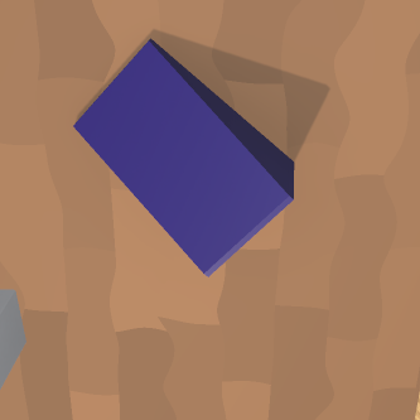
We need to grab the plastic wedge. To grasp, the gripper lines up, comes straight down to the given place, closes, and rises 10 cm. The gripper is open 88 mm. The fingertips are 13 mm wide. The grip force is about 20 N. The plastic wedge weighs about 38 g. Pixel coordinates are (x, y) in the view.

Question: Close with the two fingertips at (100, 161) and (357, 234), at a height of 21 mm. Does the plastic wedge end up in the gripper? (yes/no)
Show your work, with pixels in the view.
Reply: Way in: clear.
The fingers overlap it by 7 mm from their tips.
They meet a corner or a slope.
That's too steep for friction to hold.
Answer: no
